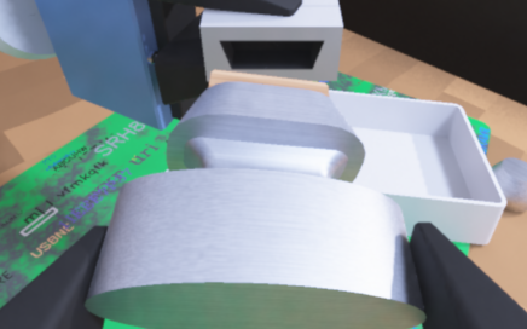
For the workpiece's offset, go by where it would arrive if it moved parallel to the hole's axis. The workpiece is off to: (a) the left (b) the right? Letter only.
a
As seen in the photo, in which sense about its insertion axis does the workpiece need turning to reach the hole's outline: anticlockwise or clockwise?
anticlockwise
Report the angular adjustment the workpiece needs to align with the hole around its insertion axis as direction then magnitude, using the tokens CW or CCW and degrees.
CCW 10
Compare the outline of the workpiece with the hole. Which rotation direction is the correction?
Counterclockwise
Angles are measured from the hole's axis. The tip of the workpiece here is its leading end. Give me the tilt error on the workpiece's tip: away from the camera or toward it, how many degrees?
Toward the camera, 2°
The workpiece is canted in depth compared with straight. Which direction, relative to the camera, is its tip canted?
Toward the camera
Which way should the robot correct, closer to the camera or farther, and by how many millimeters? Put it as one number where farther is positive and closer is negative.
+3.7 mm
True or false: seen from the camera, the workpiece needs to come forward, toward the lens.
False
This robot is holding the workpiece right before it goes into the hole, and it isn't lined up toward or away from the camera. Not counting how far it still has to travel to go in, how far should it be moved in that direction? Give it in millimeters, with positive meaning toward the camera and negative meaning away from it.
-3.7 mm
